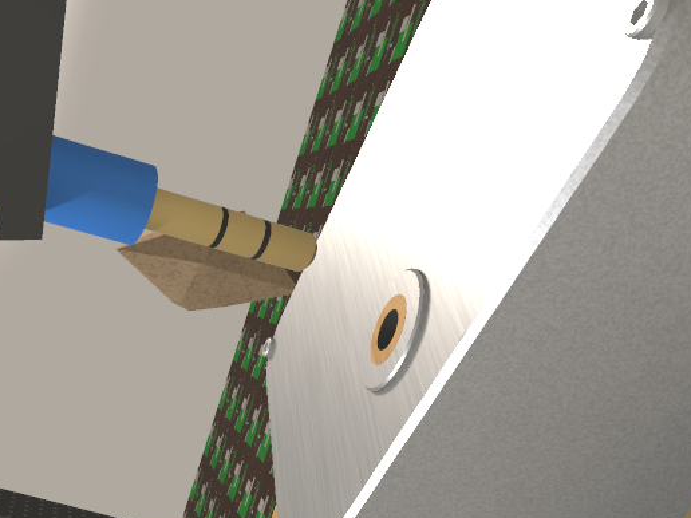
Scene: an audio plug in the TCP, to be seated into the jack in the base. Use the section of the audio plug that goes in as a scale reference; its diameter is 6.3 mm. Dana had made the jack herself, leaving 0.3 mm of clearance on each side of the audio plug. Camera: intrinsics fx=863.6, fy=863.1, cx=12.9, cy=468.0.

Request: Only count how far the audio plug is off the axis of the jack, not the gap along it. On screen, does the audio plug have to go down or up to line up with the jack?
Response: Down
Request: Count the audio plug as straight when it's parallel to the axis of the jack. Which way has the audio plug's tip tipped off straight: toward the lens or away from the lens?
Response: Away from the lens, by 13.0°.
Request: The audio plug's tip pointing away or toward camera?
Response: away
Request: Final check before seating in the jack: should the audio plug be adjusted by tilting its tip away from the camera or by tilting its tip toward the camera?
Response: It should be adjusted by tilting its tip 13.0° toward the camera.
